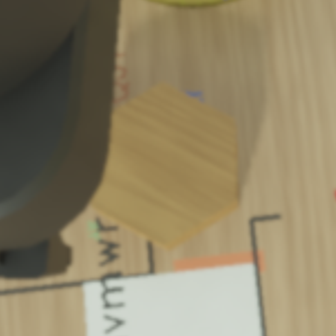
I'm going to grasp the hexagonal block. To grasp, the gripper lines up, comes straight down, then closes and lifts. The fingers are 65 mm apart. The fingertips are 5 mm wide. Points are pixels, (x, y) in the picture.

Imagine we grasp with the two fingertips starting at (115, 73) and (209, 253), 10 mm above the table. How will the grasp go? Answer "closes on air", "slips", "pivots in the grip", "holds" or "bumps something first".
holds
